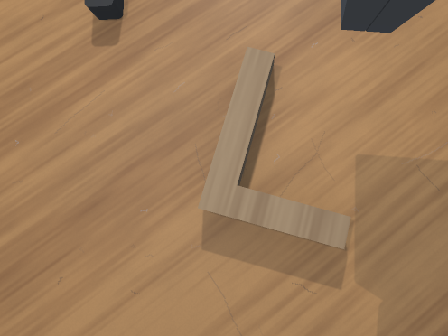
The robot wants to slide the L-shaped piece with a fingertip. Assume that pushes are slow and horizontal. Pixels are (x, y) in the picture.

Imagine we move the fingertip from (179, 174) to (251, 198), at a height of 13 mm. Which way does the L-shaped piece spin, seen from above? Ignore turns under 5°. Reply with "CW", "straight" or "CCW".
CCW
